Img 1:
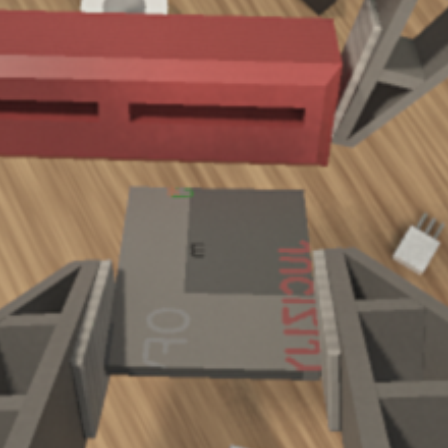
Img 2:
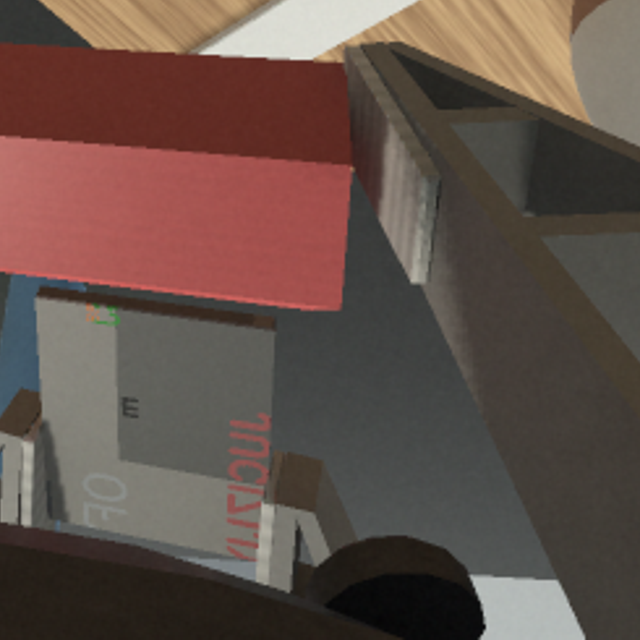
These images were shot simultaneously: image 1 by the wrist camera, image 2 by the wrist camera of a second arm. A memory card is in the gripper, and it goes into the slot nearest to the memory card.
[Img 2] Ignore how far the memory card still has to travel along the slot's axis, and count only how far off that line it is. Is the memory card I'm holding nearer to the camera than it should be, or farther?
It's farther than it should be.
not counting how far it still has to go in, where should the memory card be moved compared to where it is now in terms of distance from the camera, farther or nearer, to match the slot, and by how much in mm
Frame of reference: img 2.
nearer, 5.7 mm
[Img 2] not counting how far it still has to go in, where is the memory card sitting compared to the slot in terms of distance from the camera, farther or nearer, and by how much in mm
farther, 5.7 mm
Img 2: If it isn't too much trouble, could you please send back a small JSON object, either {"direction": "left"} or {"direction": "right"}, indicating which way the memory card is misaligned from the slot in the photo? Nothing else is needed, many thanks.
{"direction": "right"}
